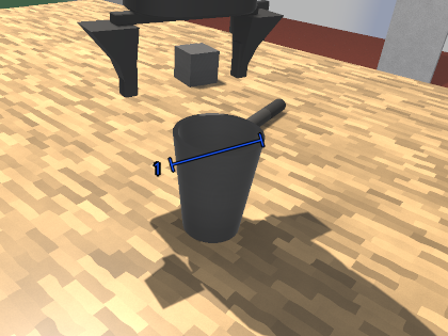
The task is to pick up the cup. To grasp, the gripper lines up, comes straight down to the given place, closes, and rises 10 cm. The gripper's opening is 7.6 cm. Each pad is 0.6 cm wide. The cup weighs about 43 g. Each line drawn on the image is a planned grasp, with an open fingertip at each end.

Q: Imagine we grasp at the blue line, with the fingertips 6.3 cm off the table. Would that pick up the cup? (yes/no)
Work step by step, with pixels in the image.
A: Open fingertips: (171, 164) and (261, 139)
Way in: clear.
The fingers overlap it by 1.6 cm from their tips.
Width at the pads: 6.0 cm
Once gripped, the pads press on it head-on.
Weight: about 43 g
Center of mass: (214, 183), 0.3 cm horizontally from the middle of where it's gripped
The pads can hold that.
Answer: yes
